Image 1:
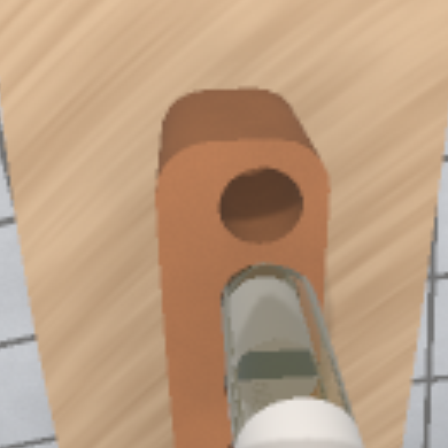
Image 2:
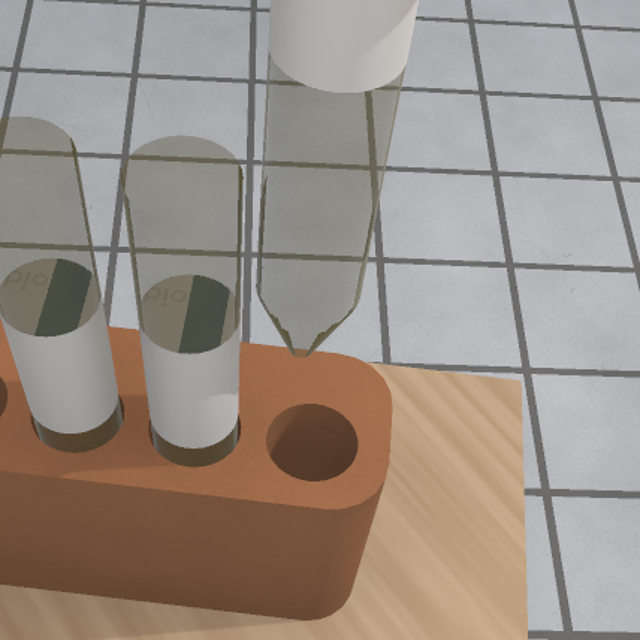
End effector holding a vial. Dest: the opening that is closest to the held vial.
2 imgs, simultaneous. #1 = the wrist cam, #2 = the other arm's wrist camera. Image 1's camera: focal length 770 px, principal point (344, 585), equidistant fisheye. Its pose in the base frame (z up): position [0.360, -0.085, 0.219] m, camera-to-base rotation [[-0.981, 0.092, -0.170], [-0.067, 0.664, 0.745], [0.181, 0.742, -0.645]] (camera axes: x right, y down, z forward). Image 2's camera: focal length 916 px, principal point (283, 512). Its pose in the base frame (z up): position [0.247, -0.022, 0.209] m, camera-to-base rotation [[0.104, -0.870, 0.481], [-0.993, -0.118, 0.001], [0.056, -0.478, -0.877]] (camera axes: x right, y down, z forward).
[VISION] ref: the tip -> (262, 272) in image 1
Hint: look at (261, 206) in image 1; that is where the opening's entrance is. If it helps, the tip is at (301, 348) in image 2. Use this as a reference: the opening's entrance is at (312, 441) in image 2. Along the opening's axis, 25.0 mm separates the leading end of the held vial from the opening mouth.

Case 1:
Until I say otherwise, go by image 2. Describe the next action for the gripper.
Move the vial 4.2 mm right and 2.0 mm toward the camera. Then slide it straight in.
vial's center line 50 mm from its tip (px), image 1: (293, 428)
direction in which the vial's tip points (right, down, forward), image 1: [-0.17, -0.74, 0.65]
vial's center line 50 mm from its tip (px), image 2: (333, 85)
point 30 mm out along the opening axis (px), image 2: (327, 342)
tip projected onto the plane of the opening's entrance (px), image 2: (291, 430)
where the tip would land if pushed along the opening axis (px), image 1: (251, 224)
